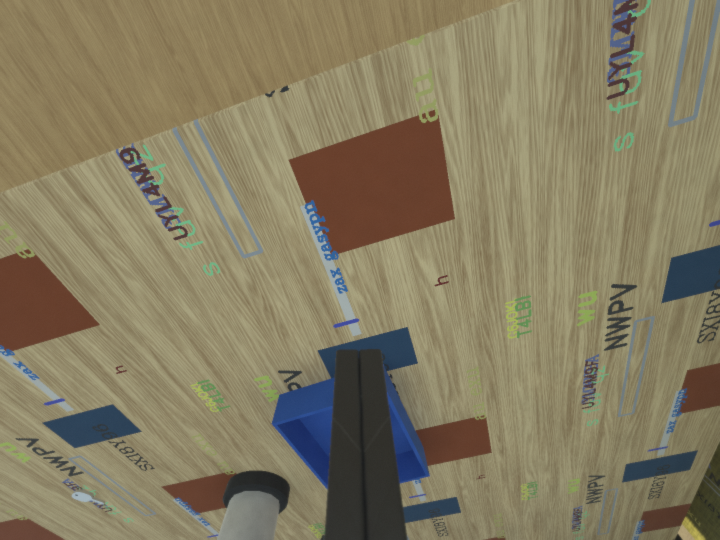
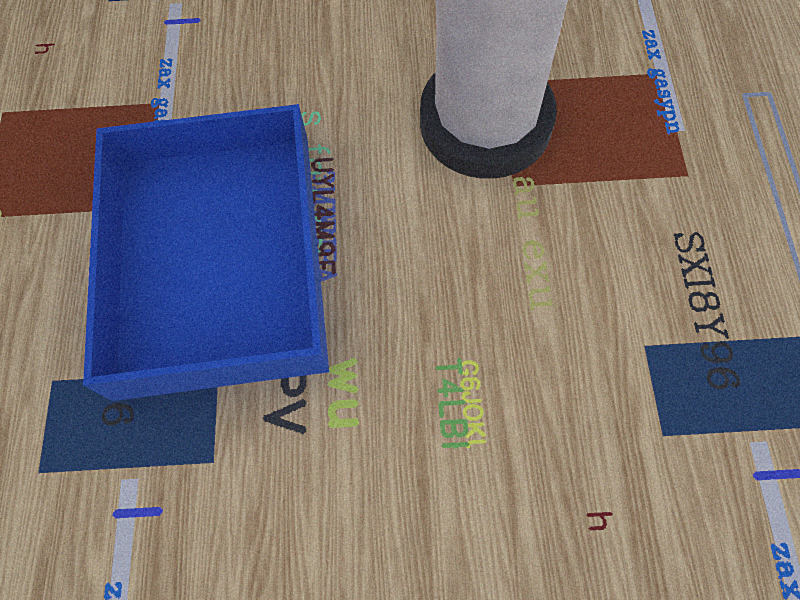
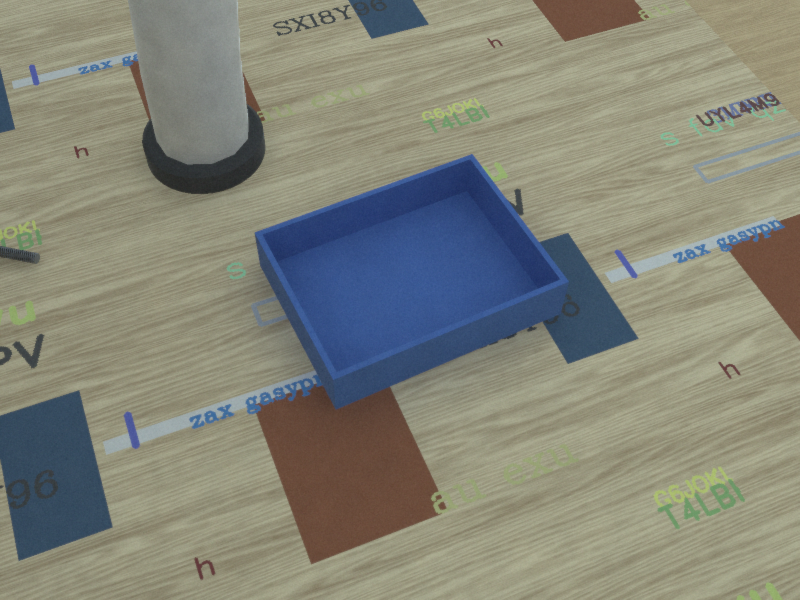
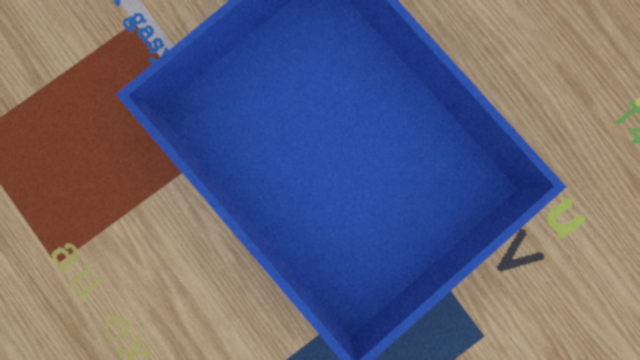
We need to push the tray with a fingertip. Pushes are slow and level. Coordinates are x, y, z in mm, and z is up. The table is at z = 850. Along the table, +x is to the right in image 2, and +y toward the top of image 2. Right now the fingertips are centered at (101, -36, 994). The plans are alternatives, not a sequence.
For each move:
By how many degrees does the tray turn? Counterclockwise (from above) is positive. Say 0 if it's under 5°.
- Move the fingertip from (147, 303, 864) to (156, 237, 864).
0
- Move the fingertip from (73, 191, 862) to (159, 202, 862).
0
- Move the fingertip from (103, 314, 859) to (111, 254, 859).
9
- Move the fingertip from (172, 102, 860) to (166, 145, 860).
0
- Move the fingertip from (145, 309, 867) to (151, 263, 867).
0
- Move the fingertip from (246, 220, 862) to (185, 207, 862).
0
